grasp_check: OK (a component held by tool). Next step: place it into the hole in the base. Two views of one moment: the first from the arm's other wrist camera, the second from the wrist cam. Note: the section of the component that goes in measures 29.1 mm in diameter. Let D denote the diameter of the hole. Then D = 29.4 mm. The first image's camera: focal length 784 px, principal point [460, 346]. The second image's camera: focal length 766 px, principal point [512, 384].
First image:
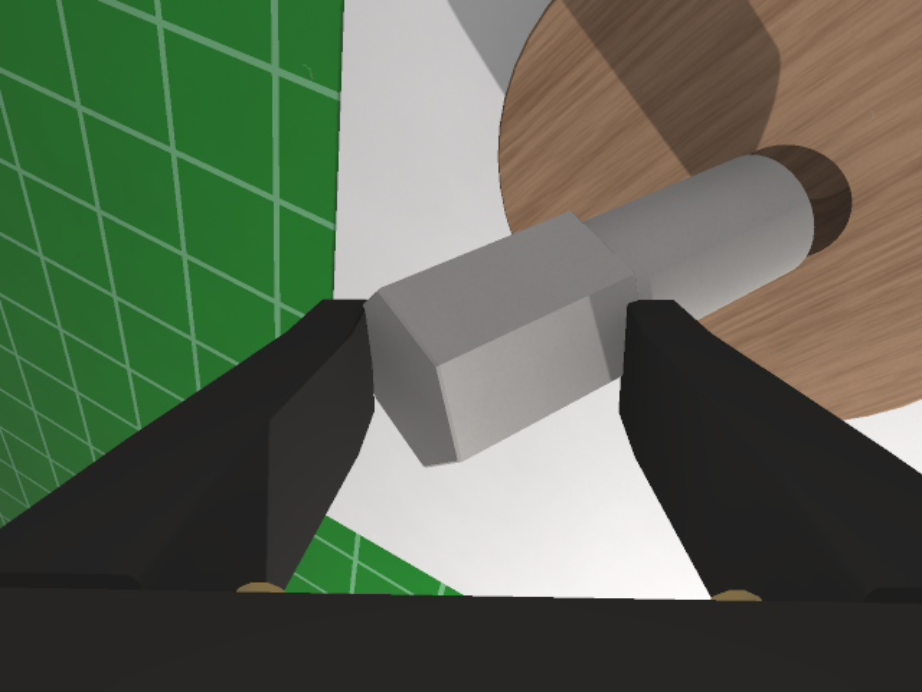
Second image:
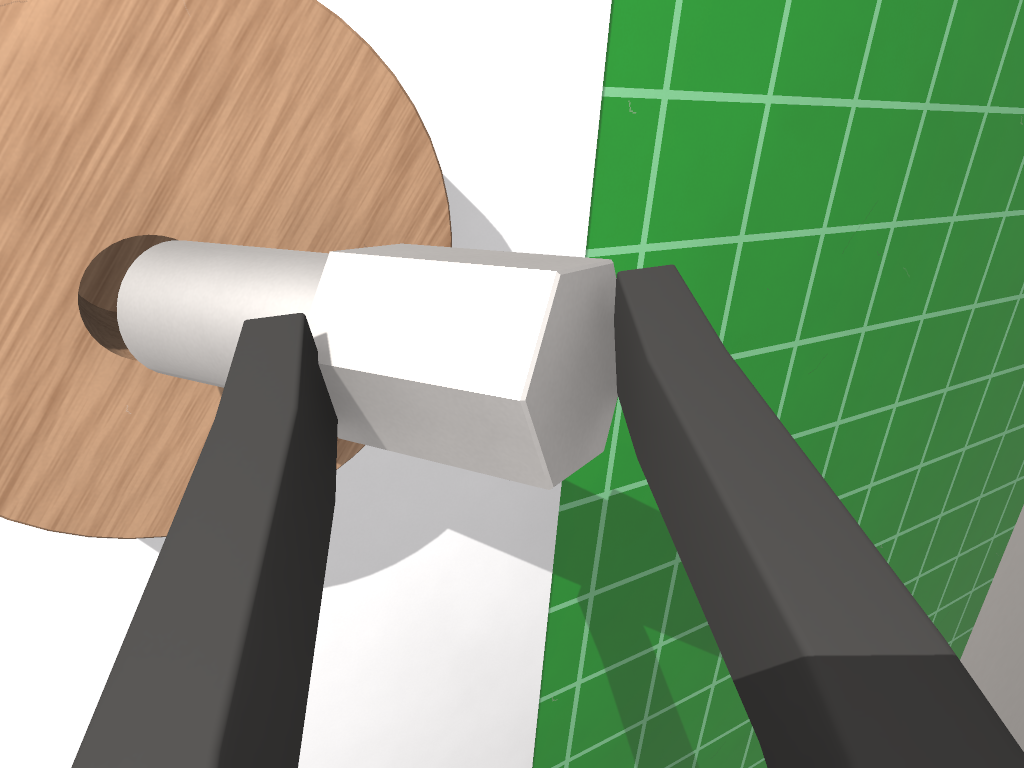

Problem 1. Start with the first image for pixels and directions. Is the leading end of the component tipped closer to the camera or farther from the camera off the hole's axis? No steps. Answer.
closer

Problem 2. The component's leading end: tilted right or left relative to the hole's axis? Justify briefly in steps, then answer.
Leading end at [758, 216]
50 mm back along its center line: [594, 293]
If it were straight, that would be at [700, 330]
The difference has a component of 114.2 px left
At about 5.17 px/mm, that's 114.2 / 5.17 = 22.1 mm
Its rear end leans asin(22.1 / 50) = 26° that way, so its leading end points right
Answer: right
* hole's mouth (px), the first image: [783, 204]
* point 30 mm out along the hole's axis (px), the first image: [756, 262]
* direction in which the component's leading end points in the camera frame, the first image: [0.83, -0.38, 0.41]
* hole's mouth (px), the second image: [153, 300]
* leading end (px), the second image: [180, 308]
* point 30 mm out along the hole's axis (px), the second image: [182, 346]
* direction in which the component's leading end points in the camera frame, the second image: [-0.86, -0.15, 0.49]
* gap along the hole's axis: 9.5 mm
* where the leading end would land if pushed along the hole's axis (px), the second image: [171, 295]
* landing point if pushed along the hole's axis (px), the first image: [767, 200]

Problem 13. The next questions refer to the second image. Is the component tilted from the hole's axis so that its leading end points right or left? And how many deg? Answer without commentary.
27° left
